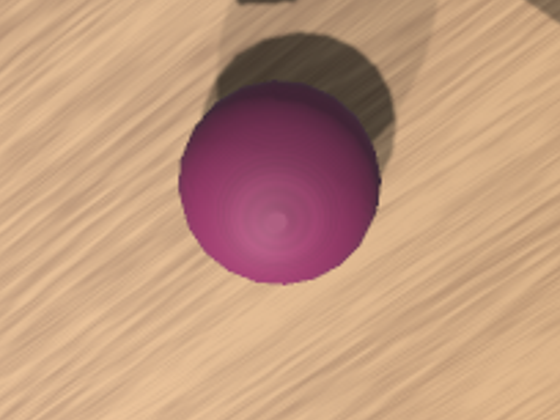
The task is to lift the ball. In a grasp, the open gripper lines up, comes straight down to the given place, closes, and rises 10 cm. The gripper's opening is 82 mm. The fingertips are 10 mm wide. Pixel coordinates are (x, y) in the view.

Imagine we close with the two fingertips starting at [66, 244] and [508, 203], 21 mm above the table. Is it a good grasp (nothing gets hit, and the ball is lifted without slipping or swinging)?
Yes.
